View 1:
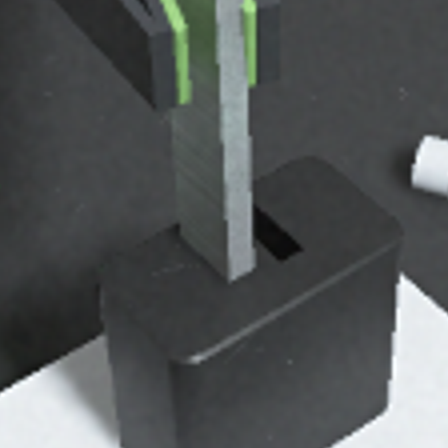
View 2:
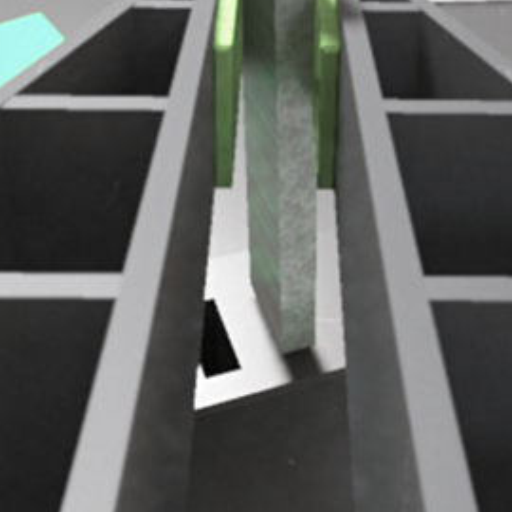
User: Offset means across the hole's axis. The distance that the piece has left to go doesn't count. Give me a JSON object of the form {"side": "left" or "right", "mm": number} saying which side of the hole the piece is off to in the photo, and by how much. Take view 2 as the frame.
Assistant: {"side": "right", "mm": 11.3}
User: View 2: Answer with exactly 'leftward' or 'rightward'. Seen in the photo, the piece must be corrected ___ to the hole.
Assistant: leftward
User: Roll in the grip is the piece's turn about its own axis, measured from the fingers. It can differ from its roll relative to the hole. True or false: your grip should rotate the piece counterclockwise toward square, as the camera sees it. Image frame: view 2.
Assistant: False
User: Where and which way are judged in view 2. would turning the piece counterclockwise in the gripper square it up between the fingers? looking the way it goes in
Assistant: no
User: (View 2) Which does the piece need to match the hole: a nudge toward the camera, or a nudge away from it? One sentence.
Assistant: It needs a nudge toward the camera.
